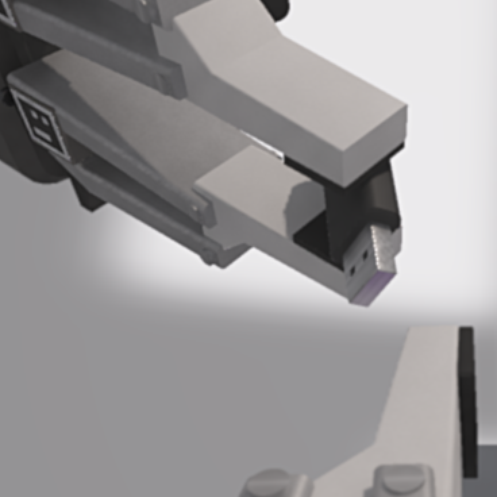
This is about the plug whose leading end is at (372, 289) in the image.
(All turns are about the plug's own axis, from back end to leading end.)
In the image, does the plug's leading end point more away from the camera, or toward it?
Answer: toward
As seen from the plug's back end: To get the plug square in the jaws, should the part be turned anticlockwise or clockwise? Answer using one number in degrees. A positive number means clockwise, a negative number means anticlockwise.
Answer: 27.6
